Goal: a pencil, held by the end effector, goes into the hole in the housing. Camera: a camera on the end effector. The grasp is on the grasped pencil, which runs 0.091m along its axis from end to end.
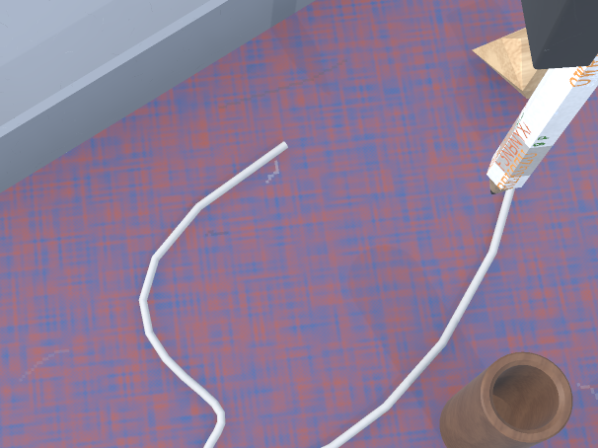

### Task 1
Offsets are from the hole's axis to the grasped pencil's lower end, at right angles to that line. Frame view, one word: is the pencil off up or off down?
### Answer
up
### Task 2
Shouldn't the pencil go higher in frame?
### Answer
No
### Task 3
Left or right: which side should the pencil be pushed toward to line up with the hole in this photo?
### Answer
right
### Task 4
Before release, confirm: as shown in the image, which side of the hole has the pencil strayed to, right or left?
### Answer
Left
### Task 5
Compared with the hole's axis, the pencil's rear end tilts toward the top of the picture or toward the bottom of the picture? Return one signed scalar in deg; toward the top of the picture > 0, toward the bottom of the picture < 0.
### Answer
1
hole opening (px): (527, 396)
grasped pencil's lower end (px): (492, 192)
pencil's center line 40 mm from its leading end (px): (555, 101)
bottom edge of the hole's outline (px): (530, 429)
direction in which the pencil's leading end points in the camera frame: [0.01, 0.29, 0.96]
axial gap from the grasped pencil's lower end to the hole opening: 10.4 mm
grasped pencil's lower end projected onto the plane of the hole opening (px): (480, 210)
